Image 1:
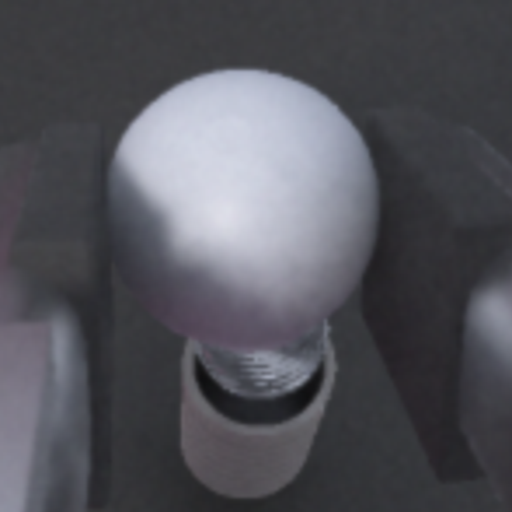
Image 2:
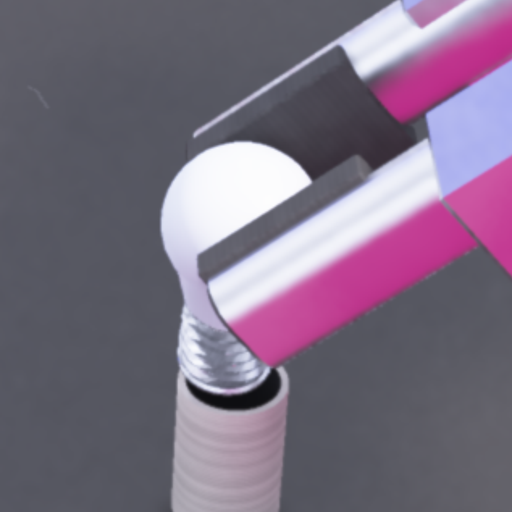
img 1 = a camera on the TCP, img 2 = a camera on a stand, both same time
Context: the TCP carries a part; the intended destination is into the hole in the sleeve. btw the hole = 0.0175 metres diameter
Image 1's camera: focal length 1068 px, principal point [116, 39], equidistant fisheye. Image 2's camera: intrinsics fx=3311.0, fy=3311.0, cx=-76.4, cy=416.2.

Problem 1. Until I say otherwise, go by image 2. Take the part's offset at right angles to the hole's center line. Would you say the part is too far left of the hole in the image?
Yes
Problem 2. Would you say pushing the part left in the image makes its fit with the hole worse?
Yes
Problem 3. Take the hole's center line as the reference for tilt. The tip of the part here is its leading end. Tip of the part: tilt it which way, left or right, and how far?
2.6° to the right
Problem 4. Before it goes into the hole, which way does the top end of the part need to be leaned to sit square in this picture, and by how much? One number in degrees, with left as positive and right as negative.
2.6°
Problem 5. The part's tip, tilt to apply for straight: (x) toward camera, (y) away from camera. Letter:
x
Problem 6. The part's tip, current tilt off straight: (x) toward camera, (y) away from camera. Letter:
y
